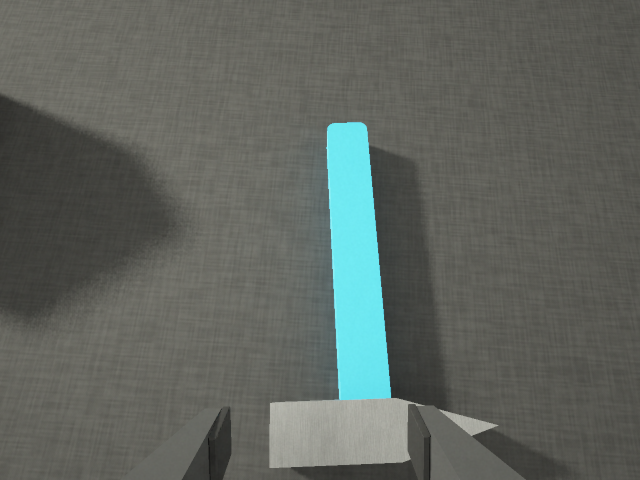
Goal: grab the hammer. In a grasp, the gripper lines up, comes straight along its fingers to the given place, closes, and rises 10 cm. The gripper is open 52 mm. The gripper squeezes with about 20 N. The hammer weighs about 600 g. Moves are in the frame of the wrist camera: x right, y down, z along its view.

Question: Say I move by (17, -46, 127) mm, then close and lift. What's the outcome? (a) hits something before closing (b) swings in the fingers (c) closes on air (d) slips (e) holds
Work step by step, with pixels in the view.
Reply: Open fingertips: (305, 256) and (392, 255)
Their height above the table: 11 mm
Way in: clear.
The fingers overlap it by 15 mm from their tips.
Width at the pads: 26 mm
Once gripped, the pads press on it head-on.
Weight: about 600 g
Center of mass: (358, 410)
That's more twist than the pads can resist.
Answer: b
